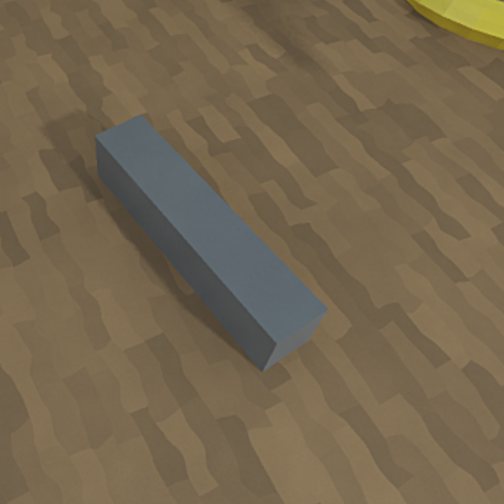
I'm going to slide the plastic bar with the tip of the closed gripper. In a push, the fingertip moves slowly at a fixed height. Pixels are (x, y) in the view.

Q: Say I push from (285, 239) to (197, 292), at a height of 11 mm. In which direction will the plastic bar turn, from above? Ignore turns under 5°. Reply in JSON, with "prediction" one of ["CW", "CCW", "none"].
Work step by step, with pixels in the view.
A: In the view, it goes mostly left.
The center of mass is at (196, 232). Projected to the push's height, it's at (195, 237).
The push's line passes below the center of mass.
Pushing left, below the center of mass, turns it clockwise.
Answer: {"prediction": "CW"}
